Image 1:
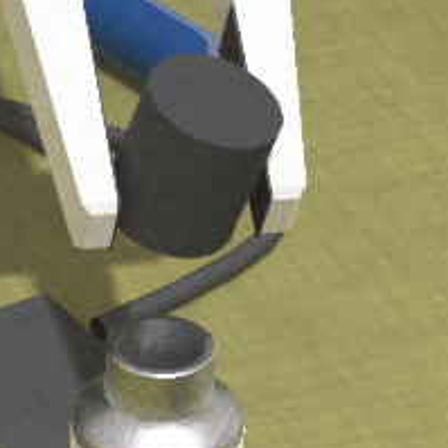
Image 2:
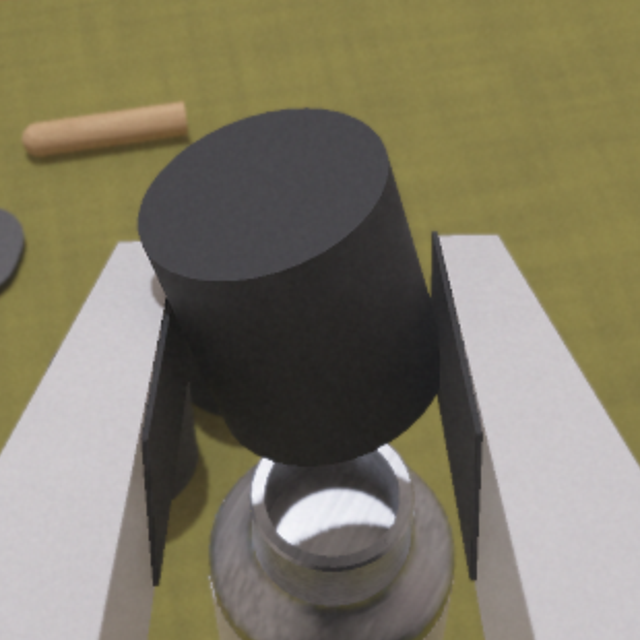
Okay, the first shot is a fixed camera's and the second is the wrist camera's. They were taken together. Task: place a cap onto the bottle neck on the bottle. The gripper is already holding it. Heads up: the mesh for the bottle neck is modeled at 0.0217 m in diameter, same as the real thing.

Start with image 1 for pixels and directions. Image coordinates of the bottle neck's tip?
(161, 344)

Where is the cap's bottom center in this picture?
(166, 211)

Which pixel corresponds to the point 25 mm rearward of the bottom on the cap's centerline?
(210, 112)

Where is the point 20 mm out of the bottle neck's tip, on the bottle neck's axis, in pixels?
(165, 258)

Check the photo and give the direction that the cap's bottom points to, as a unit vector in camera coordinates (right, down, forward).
[-0.28, 0.64, 0.71]

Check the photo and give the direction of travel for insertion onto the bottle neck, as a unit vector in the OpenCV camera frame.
[0.00, 0.78, 0.62]

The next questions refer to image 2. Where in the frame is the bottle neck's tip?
(331, 493)

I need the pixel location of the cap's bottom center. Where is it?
(332, 376)

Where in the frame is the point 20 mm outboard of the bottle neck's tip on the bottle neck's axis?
(332, 415)

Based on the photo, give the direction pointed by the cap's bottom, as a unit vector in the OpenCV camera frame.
[0.27, 0.71, 0.65]

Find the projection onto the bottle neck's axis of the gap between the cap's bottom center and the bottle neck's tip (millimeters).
30.2 mm

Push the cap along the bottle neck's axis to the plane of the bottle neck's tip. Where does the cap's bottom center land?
(331, 499)

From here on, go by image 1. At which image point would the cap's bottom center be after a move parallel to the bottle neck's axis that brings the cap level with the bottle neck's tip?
(160, 341)

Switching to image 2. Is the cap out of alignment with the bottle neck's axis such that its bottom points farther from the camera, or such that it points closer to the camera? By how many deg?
Closer, 12°

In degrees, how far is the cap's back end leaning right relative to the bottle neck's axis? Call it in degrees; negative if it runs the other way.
-15

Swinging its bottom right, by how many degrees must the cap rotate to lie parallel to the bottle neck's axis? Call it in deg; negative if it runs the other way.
-15

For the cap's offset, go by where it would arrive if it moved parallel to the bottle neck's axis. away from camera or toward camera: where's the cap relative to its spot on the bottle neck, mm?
toward camera, 0.9 mm

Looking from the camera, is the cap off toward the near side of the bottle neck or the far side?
Near side

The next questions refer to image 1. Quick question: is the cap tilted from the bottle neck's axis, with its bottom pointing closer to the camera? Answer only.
No
